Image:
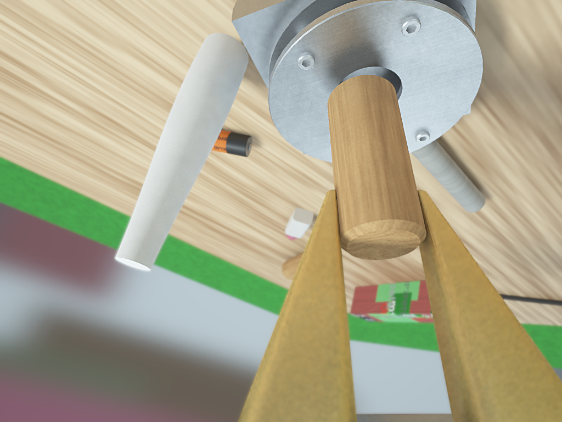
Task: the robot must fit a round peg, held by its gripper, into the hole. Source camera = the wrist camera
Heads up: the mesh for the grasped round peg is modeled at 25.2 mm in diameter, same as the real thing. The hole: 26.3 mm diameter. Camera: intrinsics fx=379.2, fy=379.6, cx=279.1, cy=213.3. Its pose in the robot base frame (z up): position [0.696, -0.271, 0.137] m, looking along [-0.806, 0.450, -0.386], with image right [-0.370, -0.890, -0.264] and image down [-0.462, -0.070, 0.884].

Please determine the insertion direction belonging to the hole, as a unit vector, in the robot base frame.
[0.00, 0.28, -0.96]

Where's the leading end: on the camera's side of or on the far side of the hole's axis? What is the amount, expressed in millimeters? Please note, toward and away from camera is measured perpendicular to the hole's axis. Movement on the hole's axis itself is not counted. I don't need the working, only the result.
6 mm to the camera's side

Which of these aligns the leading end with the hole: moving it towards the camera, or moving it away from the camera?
Away

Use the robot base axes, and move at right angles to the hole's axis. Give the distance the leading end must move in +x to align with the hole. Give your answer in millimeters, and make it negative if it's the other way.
-6

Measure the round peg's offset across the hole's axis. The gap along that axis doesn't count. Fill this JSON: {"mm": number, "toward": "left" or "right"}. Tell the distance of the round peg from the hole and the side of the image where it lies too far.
{"mm": 3, "toward": "left"}

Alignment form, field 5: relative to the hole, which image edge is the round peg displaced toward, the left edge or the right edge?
Left edge

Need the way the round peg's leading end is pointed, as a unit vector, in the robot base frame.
[0.00, 0.28, -0.96]

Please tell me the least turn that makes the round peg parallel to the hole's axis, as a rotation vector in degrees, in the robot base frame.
[0, 0, 0]

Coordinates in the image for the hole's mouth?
[367, 94]

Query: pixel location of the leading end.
[360, 98]

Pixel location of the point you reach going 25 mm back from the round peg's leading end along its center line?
[368, 150]

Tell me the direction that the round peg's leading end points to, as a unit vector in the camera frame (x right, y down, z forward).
[0.00, -0.87, 0.50]

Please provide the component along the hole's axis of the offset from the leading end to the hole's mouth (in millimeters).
7

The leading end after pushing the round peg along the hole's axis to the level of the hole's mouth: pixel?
[358, 85]
